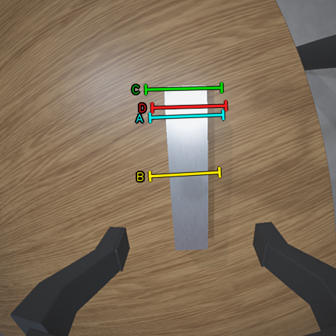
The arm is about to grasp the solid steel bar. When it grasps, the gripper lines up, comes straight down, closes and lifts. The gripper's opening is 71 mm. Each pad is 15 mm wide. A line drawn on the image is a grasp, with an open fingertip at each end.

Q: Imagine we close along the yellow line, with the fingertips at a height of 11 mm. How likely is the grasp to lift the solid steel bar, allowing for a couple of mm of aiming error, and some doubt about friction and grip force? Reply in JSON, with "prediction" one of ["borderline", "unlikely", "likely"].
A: {"prediction": "likely"}
